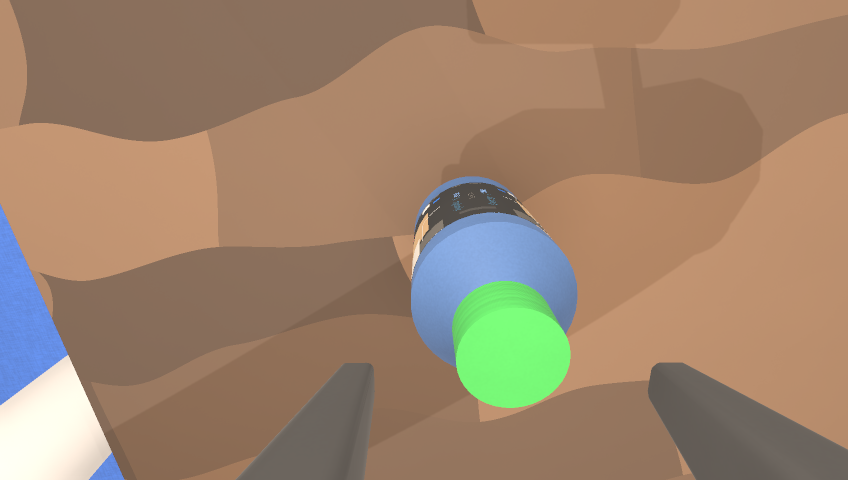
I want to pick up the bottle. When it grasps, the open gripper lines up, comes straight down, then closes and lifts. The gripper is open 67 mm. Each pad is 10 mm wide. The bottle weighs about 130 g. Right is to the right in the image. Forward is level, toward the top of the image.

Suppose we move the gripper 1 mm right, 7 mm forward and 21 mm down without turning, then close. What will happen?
It's held firmly, and lifts cleanly.

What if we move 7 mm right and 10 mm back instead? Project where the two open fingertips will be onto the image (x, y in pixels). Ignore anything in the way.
(401, 416) and (669, 415)

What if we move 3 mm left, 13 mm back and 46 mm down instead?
(378, 335) and (573, 334)

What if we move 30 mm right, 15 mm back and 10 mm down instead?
(488, 406) and (733, 406)

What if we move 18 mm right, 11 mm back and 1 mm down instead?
(446, 417) and (710, 416)

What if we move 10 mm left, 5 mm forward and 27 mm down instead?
(347, 312) and (575, 312)
